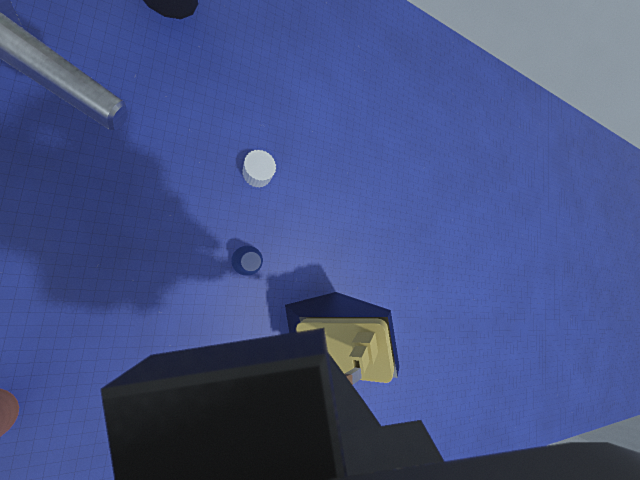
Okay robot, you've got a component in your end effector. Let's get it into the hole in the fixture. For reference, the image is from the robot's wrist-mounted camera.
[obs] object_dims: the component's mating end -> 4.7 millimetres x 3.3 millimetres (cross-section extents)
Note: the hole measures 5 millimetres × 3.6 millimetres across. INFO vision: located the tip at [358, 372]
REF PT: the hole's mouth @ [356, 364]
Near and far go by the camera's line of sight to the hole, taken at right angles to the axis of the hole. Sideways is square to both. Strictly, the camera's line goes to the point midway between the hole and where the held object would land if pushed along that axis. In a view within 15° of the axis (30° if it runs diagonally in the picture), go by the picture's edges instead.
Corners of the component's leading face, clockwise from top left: [355, 367], [361, 368], [361, 378], [355, 377]
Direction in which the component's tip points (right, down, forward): [0.52, 0.23, 0.83]
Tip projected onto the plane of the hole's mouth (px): [362, 363]

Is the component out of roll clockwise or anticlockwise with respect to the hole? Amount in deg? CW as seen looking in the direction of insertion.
Can't tell exactly from this view: probably between 24° clockwise and 8° anticlockwise. A closer look or another angle would help.

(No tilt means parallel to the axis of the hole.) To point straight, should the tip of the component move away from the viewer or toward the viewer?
toward

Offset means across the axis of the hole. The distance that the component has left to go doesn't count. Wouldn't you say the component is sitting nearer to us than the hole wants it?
Yes

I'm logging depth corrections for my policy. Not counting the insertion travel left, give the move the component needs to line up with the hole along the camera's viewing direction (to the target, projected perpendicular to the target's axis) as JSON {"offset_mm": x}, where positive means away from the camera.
{"offset_mm": 3}

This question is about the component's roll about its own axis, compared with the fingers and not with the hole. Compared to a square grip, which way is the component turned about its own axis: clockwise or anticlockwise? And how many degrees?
Hard to tell from this view: somewhere between 21° clockwise and 11° anticlockwise. I'd look again from closer, or from another side.

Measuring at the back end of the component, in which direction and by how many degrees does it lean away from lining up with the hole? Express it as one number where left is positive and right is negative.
+13°

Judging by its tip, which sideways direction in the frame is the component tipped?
Right
